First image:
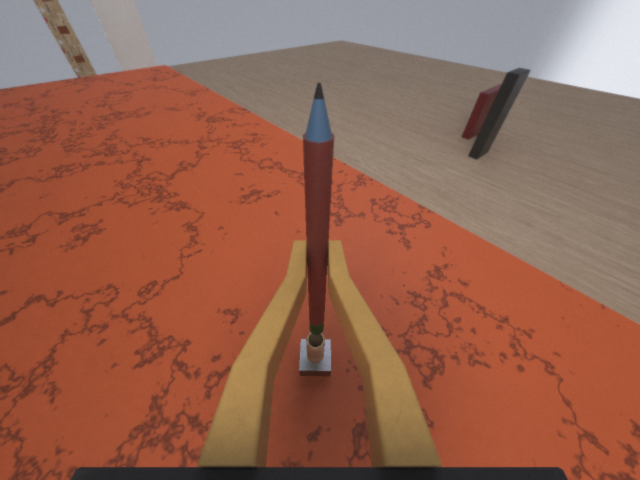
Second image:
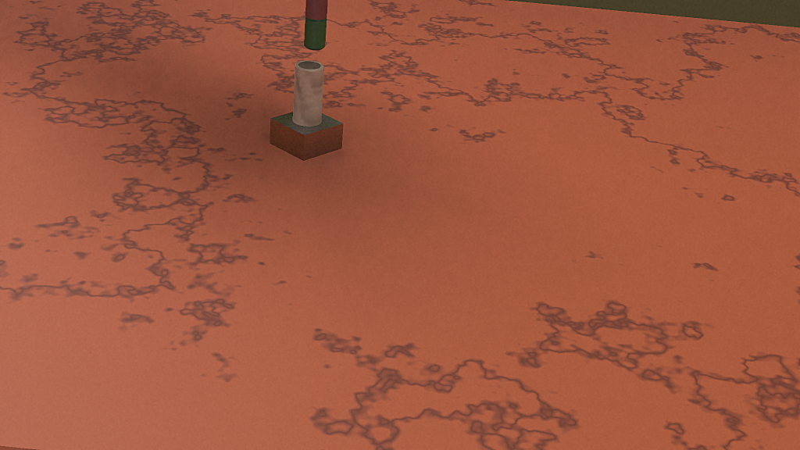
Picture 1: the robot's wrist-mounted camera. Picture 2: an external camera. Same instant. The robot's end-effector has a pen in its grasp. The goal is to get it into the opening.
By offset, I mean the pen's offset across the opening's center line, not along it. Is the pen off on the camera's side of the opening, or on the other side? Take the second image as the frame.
the camera's side
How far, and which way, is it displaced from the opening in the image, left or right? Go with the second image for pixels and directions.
1.8 mm right
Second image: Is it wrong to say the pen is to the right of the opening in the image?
No
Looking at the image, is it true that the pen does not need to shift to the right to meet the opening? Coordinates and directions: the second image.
Yes
